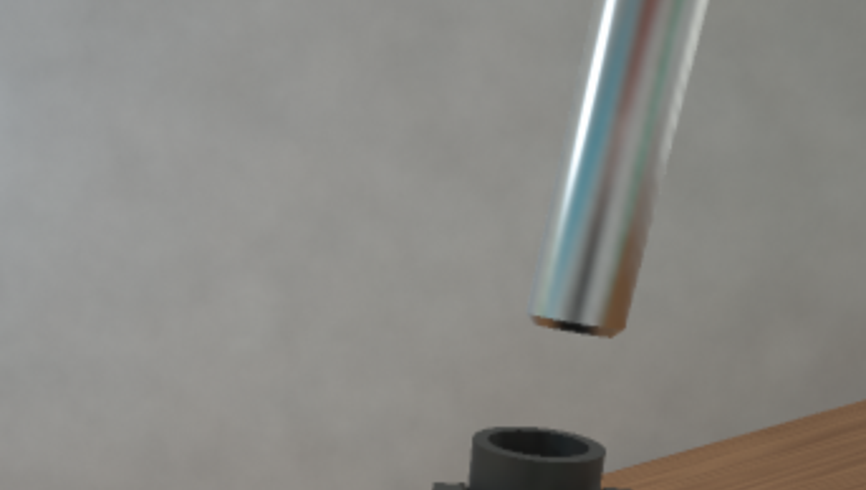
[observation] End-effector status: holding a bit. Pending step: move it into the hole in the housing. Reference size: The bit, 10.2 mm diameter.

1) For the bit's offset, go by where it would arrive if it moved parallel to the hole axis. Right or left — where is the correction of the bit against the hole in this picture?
Left
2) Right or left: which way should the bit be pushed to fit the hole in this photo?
It should be pushed to the left.
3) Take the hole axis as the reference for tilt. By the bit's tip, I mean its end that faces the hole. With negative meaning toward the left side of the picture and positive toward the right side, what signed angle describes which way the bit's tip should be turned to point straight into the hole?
+5.7°
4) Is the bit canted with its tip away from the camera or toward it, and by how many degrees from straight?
Tip toward the camera, 4.2°
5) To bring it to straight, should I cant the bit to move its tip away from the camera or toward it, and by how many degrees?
Tip away from the camera, 4.2°
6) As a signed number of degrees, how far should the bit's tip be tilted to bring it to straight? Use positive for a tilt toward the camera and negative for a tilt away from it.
-4.2°
